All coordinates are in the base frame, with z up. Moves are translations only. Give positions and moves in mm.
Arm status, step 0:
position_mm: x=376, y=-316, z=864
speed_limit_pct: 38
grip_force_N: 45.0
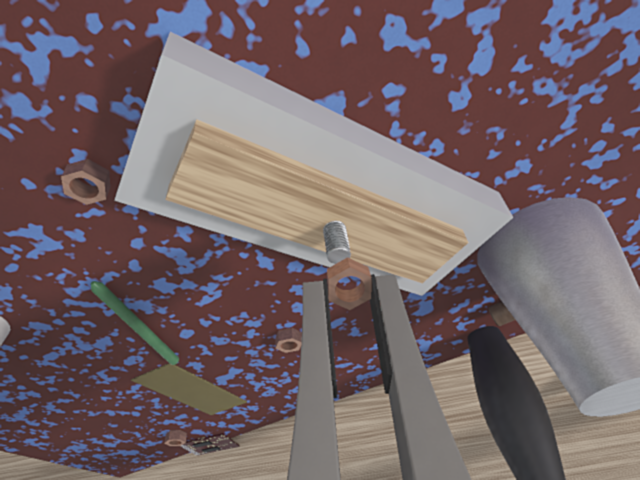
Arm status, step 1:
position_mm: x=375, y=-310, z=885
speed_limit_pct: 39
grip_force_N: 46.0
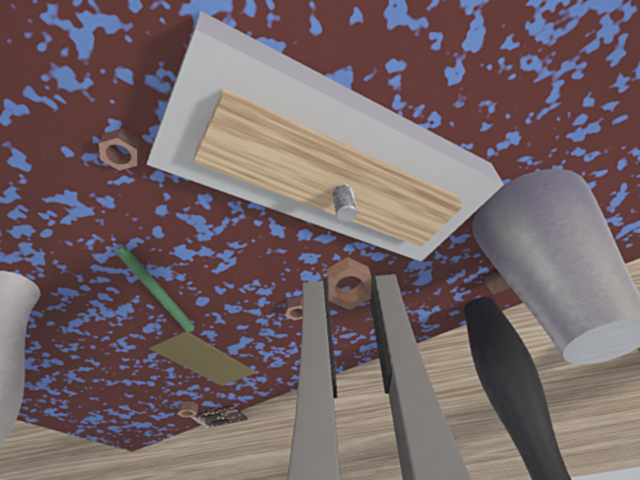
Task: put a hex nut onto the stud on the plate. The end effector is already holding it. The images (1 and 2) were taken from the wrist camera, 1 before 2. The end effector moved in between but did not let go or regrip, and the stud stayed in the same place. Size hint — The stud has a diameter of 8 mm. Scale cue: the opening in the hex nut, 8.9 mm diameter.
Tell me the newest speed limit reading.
39%
